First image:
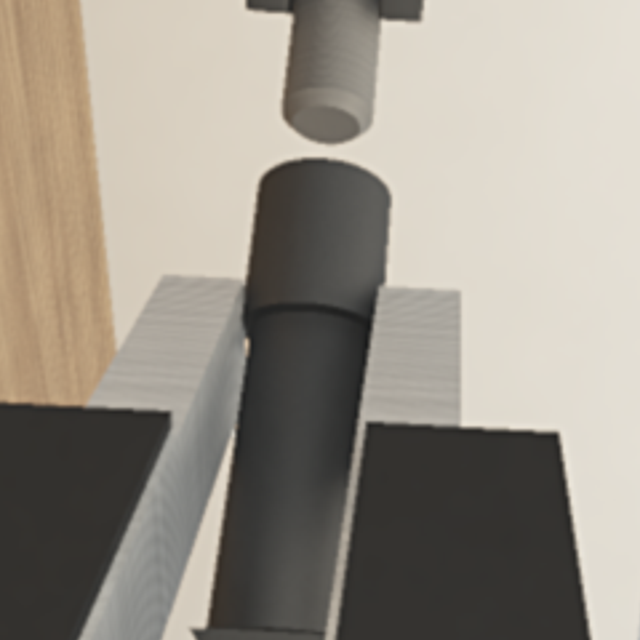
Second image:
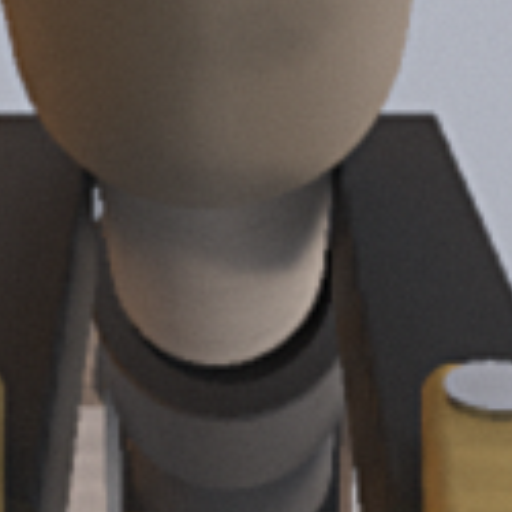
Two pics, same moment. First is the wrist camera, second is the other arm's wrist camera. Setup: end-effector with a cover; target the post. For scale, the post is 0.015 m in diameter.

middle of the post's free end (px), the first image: (326, 125)
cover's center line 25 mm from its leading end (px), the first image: (310, 337)
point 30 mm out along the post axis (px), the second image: (220, 361)
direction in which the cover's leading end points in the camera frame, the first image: [0.05, -0.91, 0.42]
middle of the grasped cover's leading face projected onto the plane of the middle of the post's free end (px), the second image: (226, 225)
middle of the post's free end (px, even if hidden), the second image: (217, 257)
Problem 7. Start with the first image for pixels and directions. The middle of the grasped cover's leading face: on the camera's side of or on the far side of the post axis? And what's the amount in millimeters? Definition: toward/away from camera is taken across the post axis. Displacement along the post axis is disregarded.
2 mm to the far side
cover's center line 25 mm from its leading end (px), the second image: (229, 350)
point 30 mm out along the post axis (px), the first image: (309, 293)
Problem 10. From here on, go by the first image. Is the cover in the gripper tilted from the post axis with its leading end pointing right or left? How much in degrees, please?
0°
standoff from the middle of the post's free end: 11 mm
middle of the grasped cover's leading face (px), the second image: (227, 268)
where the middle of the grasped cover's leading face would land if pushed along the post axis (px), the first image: (331, 133)
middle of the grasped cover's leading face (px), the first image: (325, 193)
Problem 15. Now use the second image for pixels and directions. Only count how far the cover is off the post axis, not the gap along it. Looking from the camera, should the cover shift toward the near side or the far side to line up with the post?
Near side
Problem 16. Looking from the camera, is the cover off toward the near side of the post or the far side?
Far side
